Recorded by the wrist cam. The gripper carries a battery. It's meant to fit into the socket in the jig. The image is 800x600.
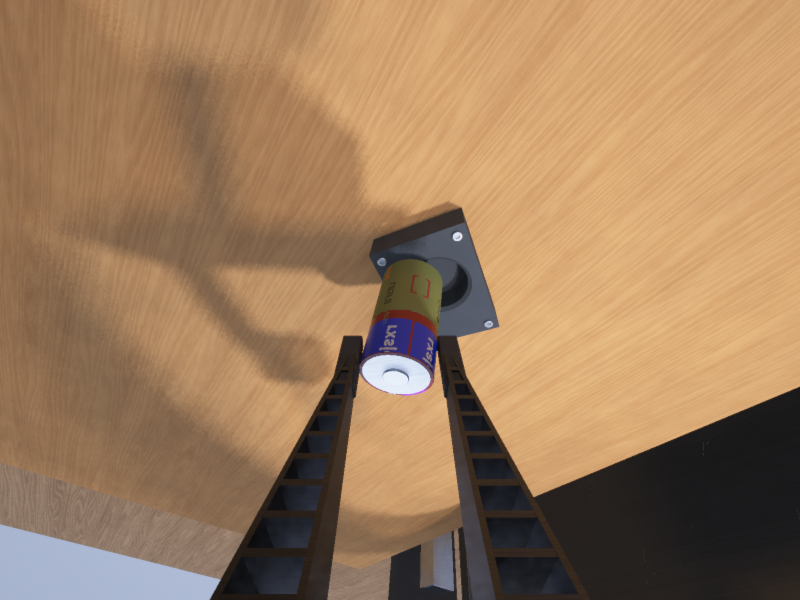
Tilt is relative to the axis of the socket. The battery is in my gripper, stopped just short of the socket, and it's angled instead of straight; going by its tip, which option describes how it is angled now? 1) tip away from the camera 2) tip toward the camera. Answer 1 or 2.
2
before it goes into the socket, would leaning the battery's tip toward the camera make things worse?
yes
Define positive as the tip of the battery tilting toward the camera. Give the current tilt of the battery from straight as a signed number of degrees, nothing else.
8
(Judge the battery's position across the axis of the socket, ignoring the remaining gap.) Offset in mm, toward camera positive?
4 mm
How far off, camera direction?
4 mm too close to the camera.
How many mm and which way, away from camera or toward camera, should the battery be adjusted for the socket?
4 mm away from the camera.
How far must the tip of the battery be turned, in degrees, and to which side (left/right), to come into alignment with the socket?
5 degrees, left
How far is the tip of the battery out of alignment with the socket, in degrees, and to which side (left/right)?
5 degrees, right
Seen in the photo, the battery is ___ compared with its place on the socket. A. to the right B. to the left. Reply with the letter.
B
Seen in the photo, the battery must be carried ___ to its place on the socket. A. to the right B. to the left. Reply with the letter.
A
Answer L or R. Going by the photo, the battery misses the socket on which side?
L
